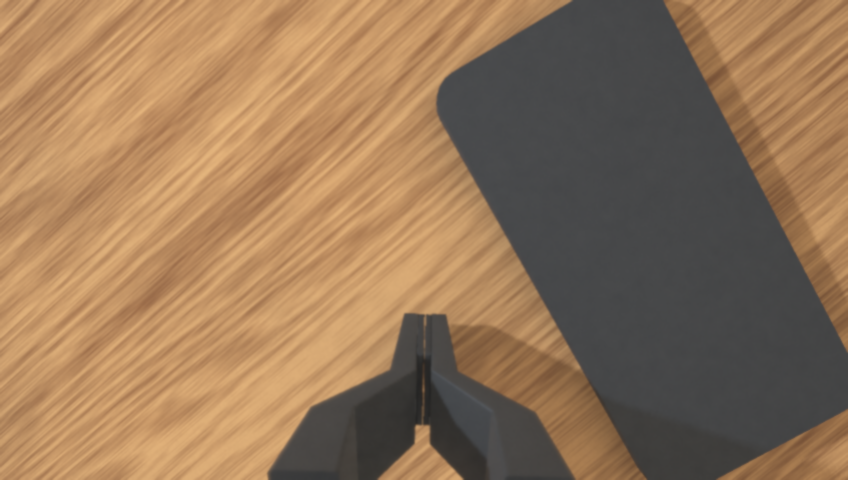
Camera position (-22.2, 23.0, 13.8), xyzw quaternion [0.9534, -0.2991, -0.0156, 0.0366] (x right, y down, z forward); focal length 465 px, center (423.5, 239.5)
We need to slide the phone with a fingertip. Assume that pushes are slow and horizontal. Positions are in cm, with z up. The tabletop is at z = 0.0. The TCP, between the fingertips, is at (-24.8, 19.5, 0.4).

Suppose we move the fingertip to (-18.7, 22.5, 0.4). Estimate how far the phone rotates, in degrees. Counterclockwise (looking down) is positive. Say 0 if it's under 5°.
-22
